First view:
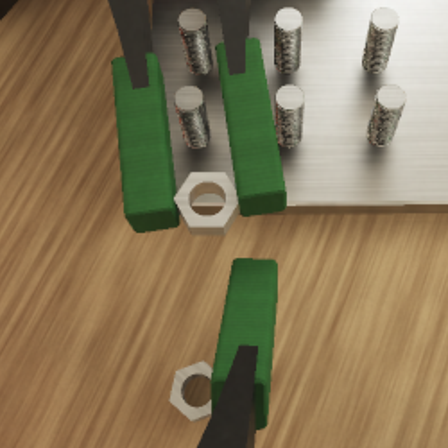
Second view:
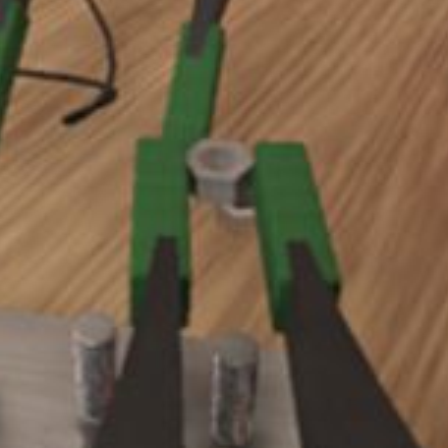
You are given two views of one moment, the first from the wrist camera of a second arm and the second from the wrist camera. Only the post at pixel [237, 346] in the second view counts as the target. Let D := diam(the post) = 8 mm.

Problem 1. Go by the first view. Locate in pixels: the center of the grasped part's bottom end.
[209, 209]
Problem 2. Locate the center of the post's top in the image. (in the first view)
[188, 97]
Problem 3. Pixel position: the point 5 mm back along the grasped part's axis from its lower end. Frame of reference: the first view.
[207, 201]
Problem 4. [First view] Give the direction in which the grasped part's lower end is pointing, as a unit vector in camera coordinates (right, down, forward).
[-0.03, 0.40, 0.92]
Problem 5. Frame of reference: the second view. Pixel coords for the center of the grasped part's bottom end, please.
[217, 184]
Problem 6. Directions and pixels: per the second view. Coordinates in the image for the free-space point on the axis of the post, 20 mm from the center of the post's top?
[244, 263]
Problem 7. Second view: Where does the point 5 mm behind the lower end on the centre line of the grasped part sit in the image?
[218, 165]
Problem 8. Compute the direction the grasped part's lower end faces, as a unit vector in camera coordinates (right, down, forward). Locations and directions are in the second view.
[0.05, 0.87, 0.49]
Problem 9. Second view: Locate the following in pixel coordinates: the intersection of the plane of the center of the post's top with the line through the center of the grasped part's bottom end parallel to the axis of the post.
[216, 215]
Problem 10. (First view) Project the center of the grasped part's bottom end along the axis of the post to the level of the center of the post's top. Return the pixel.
[212, 222]
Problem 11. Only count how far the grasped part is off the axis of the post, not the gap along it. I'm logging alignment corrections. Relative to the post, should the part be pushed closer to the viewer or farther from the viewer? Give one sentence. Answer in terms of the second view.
It should be pushed closer to the viewer.
